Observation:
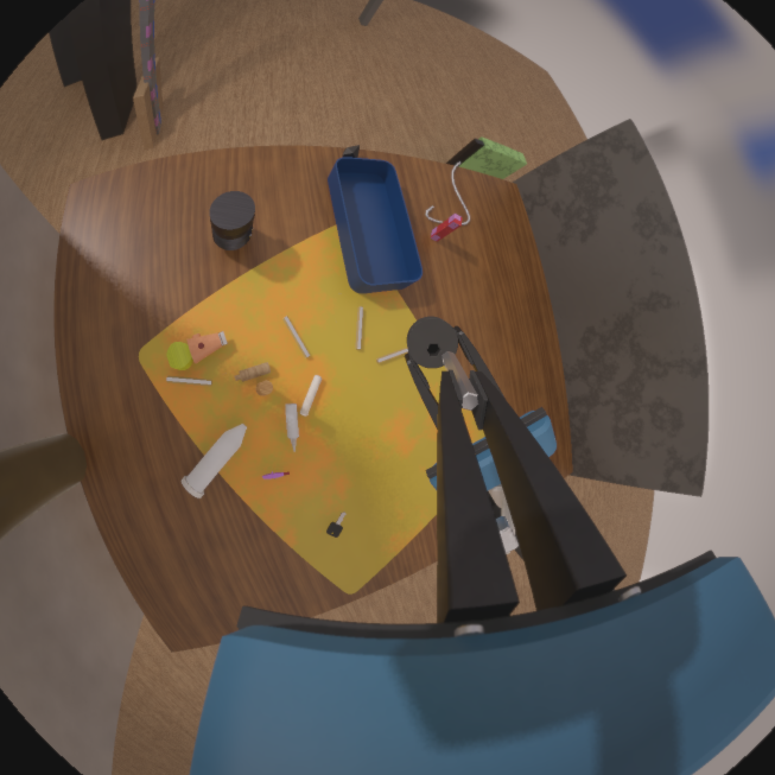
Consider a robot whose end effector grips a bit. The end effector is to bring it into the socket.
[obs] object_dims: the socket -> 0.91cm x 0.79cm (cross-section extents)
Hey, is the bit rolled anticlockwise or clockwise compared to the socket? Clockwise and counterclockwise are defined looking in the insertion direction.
clockwise
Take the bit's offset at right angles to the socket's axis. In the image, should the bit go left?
Yes
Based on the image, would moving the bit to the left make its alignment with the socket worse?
No
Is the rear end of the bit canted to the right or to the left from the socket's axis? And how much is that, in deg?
left, 0.5°
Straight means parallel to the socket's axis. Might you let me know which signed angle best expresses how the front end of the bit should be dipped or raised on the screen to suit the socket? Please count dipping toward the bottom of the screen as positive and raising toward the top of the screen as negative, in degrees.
+4.7°
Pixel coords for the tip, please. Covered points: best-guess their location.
(448, 357)
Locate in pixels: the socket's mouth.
(433, 350)
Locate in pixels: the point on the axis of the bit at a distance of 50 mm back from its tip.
(464, 389)
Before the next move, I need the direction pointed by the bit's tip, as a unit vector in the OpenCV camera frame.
[-0.01, -0.38, 0.92]
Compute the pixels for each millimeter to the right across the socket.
1.5
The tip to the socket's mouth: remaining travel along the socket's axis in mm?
Unclear when looking along the axis: about 11 to 33 mm. A look from the side would settle it.
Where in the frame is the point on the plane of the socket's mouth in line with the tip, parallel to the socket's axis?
(442, 349)
